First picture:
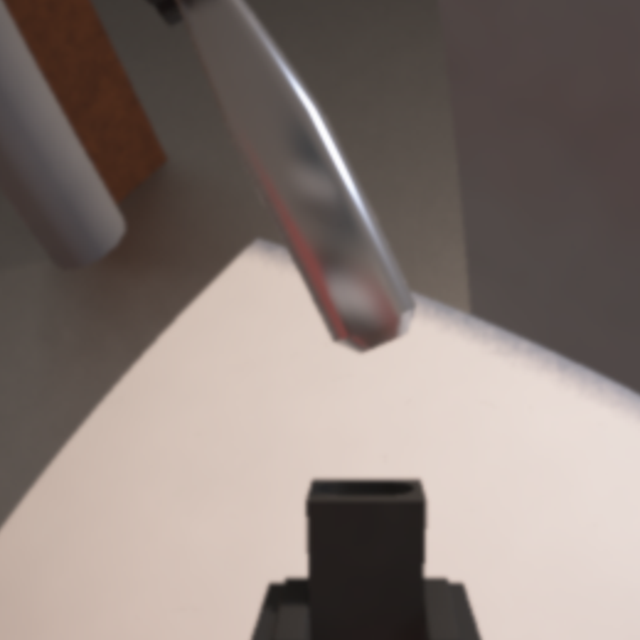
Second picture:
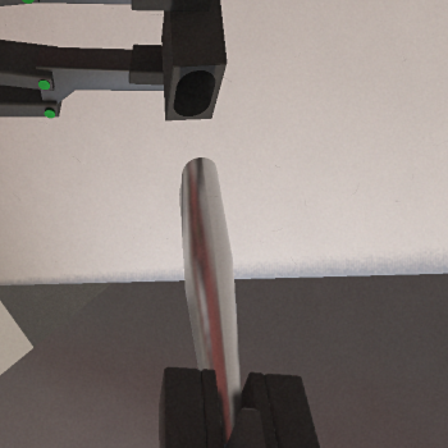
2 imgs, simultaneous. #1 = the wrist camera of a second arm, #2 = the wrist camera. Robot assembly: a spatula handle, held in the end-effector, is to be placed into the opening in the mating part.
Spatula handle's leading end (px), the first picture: [383, 342]
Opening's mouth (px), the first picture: [366, 487]
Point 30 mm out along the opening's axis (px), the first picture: [366, 331]
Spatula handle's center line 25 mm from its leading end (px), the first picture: [325, 221]
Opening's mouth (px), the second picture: [193, 94]
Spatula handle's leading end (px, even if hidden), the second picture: [196, 176]
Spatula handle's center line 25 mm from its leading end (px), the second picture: [202, 226]
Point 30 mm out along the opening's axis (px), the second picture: [199, 176]
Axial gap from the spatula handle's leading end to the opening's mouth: 2.80 cm
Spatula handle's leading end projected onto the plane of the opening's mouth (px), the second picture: [191, 102]
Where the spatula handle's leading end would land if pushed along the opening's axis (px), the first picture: [382, 487]
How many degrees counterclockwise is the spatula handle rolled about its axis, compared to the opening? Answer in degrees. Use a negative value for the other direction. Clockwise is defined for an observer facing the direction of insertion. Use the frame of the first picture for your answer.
0
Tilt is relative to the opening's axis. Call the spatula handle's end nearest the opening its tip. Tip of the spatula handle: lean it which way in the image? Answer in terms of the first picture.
Left
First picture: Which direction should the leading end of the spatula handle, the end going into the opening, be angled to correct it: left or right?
left
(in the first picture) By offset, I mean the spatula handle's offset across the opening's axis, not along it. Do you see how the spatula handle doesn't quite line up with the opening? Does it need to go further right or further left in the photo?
It needs to go further left.
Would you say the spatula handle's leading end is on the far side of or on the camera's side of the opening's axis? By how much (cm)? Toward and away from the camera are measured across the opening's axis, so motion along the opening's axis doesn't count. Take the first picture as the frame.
0.02 cm to the camera's side
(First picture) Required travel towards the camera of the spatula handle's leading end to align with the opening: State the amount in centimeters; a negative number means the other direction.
-0.02
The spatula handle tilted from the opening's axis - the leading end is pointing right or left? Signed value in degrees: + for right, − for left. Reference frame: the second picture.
-1
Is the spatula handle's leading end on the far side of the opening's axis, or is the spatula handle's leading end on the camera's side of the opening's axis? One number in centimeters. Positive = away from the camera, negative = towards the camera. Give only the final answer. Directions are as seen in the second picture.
0.30
